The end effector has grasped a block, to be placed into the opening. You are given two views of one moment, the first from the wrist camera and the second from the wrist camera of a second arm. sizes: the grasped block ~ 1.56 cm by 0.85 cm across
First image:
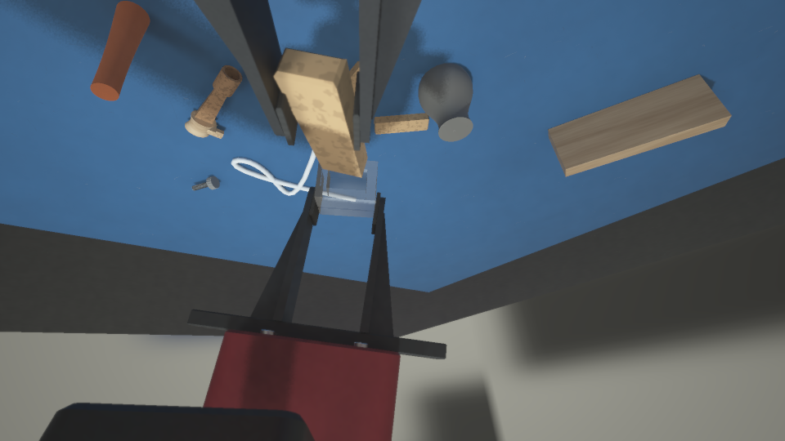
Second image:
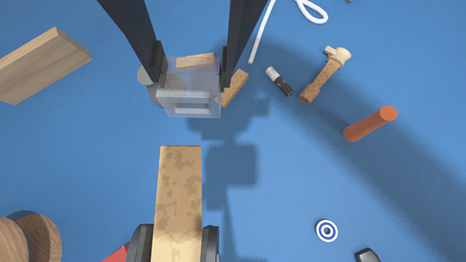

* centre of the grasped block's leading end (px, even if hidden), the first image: (345, 164)
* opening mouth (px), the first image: (347, 178)
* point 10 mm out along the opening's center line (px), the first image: (346, 167)
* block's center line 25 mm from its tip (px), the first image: (333, 130)
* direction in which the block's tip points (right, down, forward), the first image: [0.03, 0.27, 0.96]
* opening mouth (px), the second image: (190, 108)
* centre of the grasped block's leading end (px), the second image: (181, 148)
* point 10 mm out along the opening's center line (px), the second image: (188, 127)
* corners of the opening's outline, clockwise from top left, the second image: (169, 102), (208, 103), (210, 114), (175, 113)
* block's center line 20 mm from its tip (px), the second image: (179, 197)
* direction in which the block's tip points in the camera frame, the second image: [-0.08, -0.89, 0.44]
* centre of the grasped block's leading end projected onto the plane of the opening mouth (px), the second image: (187, 103)
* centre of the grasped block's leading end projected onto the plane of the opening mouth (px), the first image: (347, 187)
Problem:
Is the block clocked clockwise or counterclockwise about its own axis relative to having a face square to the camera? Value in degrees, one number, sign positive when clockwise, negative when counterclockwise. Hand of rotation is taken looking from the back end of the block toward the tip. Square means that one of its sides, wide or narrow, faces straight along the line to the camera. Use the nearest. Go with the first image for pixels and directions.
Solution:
+34
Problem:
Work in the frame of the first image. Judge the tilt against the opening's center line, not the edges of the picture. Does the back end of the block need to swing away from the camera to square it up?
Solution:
Yes
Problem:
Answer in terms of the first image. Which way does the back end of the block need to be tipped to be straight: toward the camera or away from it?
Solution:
The back end needs to be tipped away from the camera.
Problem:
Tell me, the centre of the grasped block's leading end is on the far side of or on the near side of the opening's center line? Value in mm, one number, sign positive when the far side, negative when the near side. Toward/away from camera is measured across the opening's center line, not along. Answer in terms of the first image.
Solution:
-5
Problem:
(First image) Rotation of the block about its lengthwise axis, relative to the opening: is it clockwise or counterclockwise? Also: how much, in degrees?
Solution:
12° clockwise
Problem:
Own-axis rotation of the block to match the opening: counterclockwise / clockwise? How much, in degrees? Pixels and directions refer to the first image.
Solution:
12° counterclockwise
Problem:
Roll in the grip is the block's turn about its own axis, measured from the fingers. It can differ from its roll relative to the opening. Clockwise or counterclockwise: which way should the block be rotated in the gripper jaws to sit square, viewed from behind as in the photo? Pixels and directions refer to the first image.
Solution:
Counterclockwise
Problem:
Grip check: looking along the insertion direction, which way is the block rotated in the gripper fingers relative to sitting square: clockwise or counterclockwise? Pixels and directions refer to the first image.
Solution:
Clockwise
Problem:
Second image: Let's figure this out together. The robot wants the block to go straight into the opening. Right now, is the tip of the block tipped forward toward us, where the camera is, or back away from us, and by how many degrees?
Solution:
Back away from us, 6 degrees.
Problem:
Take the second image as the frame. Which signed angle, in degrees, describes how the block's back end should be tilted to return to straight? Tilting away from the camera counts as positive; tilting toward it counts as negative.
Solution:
+6°
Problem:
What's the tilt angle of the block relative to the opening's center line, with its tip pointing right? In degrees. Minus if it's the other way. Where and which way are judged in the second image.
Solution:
-5
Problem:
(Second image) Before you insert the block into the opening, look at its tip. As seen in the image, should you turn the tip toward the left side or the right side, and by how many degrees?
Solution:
The right side, 5 degrees
